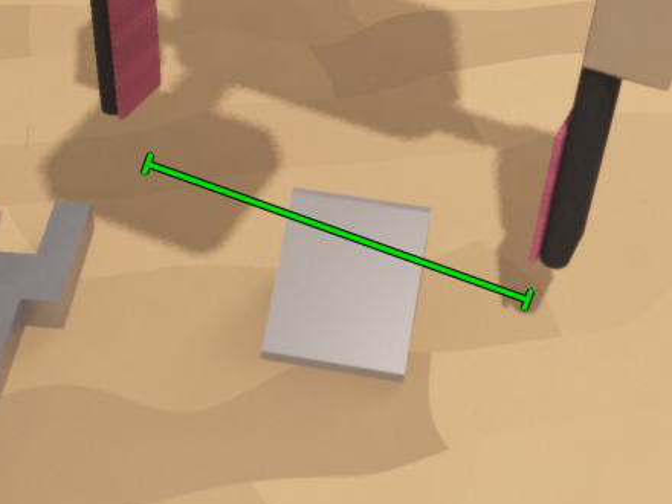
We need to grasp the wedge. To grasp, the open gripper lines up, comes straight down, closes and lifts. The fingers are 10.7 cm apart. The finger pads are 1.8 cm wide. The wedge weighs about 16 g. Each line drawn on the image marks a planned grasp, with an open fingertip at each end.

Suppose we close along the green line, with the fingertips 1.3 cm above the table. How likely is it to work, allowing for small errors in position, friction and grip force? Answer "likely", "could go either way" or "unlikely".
likely
